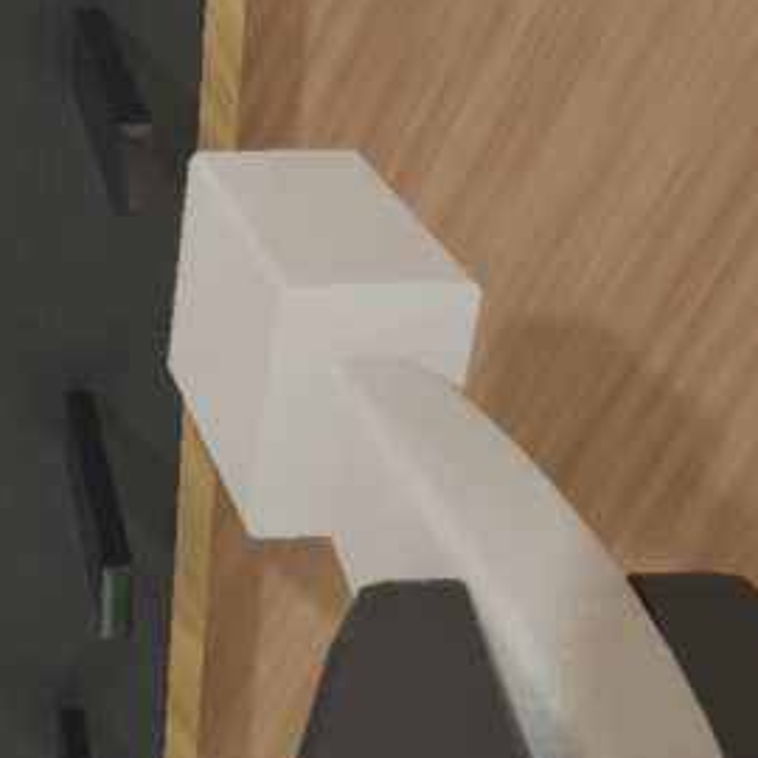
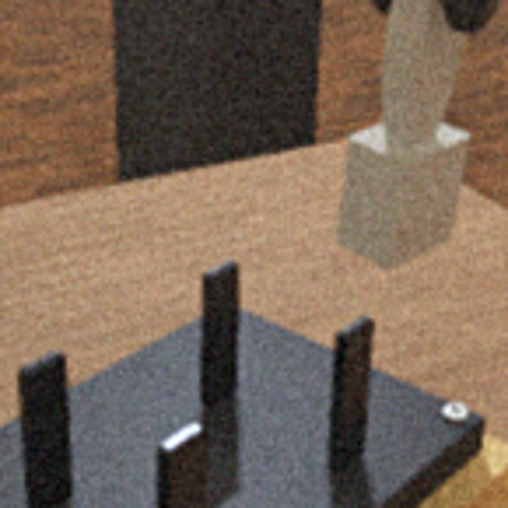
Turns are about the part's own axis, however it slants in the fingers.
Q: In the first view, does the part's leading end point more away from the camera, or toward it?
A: away
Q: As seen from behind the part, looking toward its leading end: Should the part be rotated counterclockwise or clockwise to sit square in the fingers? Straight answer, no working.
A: counterclockwise
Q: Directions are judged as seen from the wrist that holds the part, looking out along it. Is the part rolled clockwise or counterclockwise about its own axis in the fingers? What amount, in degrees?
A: clockwise, 2.9 degrees
